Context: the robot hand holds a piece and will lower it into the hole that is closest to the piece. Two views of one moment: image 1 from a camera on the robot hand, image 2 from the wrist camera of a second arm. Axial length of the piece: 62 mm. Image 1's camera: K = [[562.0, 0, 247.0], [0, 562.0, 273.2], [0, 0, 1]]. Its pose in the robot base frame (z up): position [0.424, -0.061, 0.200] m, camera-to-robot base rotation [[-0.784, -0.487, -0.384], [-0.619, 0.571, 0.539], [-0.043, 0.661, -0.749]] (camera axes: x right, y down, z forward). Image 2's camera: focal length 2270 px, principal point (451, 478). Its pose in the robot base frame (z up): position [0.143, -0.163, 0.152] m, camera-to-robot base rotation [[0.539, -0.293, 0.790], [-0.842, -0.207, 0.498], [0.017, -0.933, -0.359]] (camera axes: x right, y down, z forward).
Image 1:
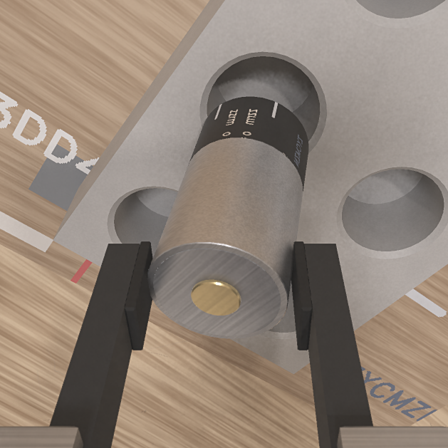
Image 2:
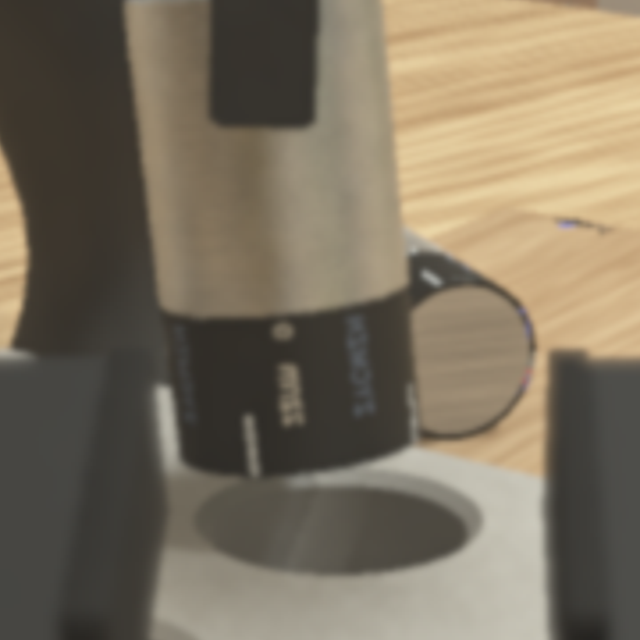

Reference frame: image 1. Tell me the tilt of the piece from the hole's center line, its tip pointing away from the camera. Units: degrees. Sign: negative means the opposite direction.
-6

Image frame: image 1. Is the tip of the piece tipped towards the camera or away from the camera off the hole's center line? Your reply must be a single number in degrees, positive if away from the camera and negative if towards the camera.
-6

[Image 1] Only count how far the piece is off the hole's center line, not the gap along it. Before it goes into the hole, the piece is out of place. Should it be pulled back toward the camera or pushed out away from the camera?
Pulled back

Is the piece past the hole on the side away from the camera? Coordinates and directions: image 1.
Yes

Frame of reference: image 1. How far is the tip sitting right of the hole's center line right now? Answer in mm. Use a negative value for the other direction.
-2

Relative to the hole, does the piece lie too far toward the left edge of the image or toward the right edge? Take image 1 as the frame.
It lies too far toward the left edge.
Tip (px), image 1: (254, 145)
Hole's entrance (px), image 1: (263, 115)
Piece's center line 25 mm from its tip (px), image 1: (241, 197)
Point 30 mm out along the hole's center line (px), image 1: (260, 165)
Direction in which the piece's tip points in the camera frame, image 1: [0.15, -0.72, 0.68]
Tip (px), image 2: (301, 445)
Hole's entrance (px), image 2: (339, 518)
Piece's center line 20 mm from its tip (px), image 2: (285, 300)
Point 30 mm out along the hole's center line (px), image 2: (338, 306)
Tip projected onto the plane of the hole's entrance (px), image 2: (301, 512)
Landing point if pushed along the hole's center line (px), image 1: (255, 130)

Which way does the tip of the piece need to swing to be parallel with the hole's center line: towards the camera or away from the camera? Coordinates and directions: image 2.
Away

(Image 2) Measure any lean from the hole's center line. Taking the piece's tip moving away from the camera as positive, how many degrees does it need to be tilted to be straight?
6°
